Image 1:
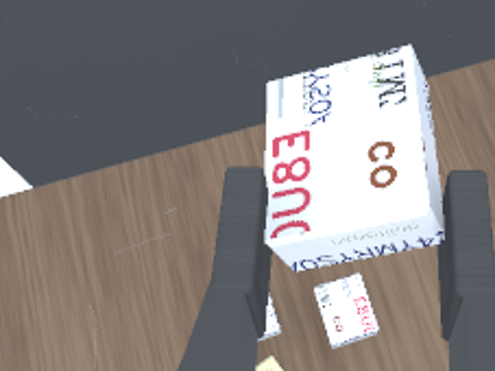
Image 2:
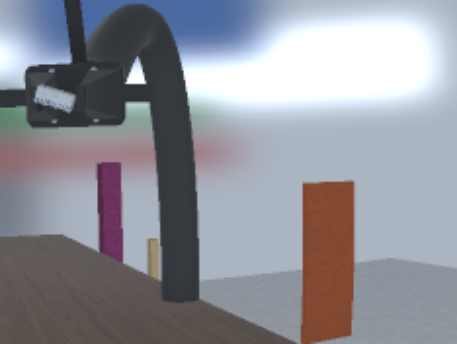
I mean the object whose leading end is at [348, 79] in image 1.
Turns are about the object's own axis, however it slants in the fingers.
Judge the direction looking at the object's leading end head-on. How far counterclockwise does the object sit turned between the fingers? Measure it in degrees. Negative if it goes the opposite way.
-20
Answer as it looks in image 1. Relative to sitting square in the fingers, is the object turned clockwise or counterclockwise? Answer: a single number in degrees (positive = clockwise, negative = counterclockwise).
-20
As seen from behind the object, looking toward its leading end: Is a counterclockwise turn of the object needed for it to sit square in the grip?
no
